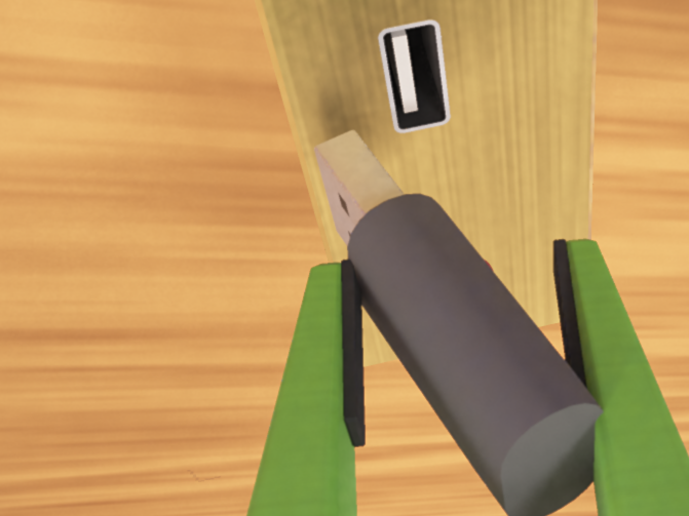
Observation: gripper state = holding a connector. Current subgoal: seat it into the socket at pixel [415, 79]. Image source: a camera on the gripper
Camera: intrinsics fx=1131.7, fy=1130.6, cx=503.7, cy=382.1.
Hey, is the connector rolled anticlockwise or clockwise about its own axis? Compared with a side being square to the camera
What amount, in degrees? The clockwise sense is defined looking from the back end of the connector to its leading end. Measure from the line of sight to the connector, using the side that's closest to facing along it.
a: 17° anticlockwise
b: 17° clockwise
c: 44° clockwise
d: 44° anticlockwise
b

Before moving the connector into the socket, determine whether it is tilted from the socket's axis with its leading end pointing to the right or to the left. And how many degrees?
17° left

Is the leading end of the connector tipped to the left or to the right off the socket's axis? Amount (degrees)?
17° left
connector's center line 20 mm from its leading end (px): (437, 306)

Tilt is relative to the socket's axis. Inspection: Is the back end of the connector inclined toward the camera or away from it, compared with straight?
The back end is inclined 3° toward the camera.

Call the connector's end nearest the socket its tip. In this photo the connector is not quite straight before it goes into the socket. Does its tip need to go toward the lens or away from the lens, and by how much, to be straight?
Toward the lens, 3°

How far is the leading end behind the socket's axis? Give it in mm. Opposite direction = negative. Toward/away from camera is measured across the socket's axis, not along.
+7.7

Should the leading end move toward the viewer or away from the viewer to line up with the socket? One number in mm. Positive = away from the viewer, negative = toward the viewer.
-7.7
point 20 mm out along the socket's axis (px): (460, 229)
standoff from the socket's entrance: 3.5 mm
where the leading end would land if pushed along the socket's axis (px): (338, 157)
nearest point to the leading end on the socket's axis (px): (423, 103)
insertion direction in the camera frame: [-0.24, -0.81, 0.53]
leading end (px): (344, 181)
